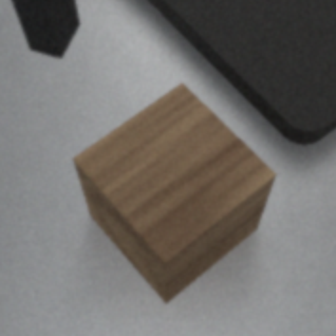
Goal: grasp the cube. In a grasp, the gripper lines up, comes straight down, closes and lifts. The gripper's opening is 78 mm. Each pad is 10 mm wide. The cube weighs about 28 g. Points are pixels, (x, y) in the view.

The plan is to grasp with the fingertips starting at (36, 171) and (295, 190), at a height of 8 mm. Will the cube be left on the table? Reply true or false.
true
